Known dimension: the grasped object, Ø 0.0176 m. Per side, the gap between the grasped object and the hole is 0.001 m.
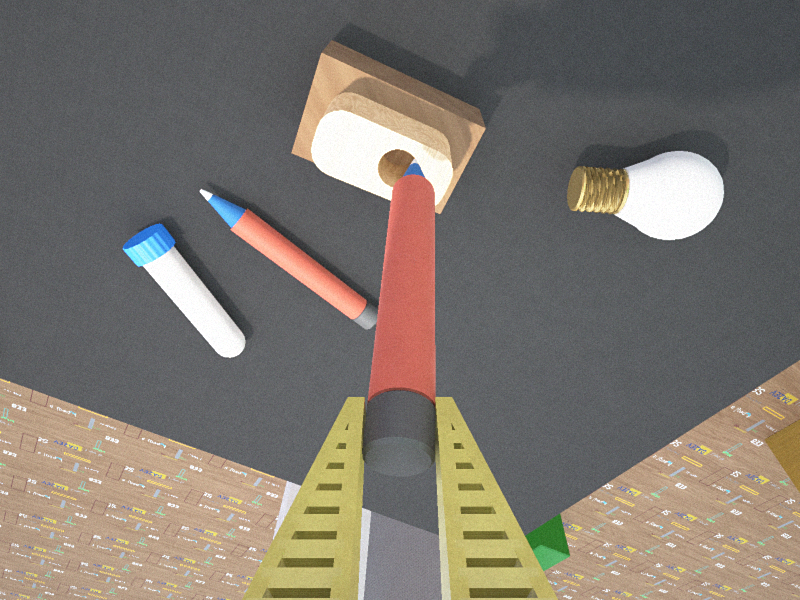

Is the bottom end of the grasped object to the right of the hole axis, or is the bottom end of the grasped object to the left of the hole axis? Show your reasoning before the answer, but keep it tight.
Leading end at (415, 160), hole at (398, 169)
Gap along the axis ≈ 10.7 mm
Pushed straight in, it lands at (415, 152)
Its miss has a component of 16.3 px to the right
Scale that way ≈ 2.11 px/mm
Offset = 16.3 / 2.11 = 7.7 mm
=> Right
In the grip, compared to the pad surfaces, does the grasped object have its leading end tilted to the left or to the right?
Right
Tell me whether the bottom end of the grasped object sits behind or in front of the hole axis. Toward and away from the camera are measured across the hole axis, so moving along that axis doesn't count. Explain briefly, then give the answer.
Leading end at (415, 160), hole at (398, 169)
Gap along the axis ≈ 10.7 mm
Pushed straight in, it lands at (415, 152)
Its miss has a component of 18.1 px toward the viewer
Scale that way ≈ 2.05 px/mm
Offset = 18.1 / 2.05 = 8.8 mm
=> In front
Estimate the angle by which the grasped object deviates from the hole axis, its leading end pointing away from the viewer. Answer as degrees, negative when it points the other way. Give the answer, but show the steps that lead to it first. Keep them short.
If it were straight, the grasped object would be seen about 21° from end-on
It's seen about 28° from end-on
Its tail end leans 28 - 21 = 7° away from the viewer, so its leading end points toward the viewer
=> -7
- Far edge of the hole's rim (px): (397, 188)
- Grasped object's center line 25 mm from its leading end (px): (413, 189)
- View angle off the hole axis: 22 degrees
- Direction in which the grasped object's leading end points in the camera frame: [0.05, -0.69, 0.72]
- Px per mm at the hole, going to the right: 2.1
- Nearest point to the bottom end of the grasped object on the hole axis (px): (397, 178)
